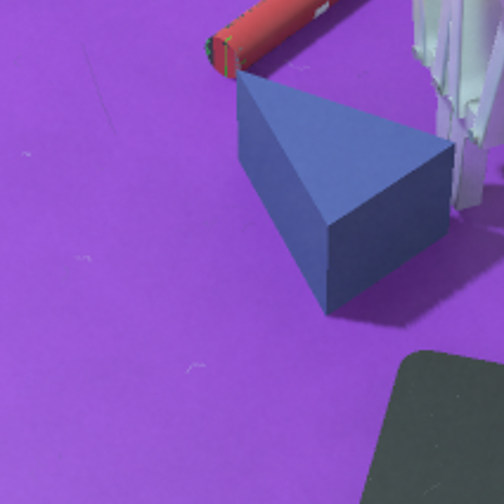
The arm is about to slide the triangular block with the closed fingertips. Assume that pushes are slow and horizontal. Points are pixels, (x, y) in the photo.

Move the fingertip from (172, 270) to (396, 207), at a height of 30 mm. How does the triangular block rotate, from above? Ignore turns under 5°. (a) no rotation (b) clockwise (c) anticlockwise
c
